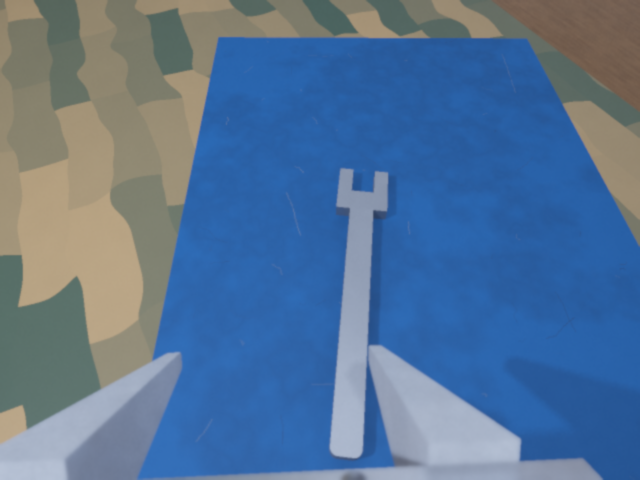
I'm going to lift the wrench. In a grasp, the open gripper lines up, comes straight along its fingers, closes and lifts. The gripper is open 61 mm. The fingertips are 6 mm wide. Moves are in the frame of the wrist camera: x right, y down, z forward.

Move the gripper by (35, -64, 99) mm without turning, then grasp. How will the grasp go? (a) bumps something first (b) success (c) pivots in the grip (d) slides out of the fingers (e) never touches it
e

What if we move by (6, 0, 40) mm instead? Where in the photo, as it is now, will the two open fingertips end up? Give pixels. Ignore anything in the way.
(226, 332) and (371, 327)

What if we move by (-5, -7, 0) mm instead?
(166, 338) and (354, 331)

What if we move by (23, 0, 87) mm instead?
(277, 313) and (392, 309)

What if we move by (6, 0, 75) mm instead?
(242, 317) and (363, 313)

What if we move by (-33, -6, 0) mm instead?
(80, 340) and (269, 334)

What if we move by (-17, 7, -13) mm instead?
(107, 395) and (315, 387)

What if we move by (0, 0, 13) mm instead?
(193, 349) and (364, 343)
